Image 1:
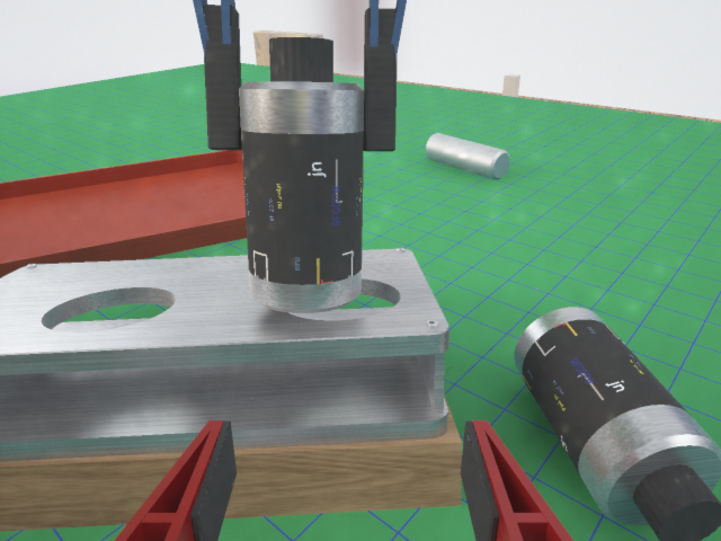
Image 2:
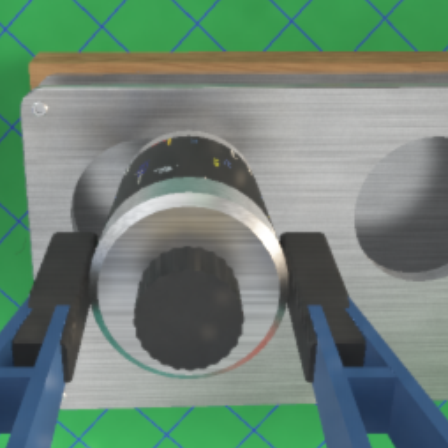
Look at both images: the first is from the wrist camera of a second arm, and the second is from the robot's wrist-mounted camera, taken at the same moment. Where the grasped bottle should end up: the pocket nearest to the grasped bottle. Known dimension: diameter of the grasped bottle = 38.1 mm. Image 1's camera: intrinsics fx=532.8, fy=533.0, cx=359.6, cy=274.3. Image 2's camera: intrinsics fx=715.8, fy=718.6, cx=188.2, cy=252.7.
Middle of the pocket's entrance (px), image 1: x=339, y=297
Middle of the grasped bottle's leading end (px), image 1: x=306, y=294
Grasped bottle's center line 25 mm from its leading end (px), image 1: x=305, y=223
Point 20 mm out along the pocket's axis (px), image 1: x=337, y=243
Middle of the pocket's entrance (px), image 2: x=148, y=215
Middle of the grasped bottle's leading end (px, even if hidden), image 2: x=188, y=197
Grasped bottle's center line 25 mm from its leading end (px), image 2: x=188, y=224
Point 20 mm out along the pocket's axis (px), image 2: x=147, y=238
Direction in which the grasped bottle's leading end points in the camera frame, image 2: [0.00, -0.33, 0.94]
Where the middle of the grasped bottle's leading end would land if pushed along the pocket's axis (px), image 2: x=188, y=194
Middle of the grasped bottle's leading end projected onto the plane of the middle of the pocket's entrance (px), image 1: x=307, y=304
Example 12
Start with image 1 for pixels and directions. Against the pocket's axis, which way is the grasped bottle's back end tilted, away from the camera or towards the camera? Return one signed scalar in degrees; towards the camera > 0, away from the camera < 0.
1
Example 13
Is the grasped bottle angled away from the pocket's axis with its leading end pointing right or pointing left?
Left
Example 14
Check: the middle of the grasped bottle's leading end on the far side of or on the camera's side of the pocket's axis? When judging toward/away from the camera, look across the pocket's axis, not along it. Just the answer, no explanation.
Camera's side
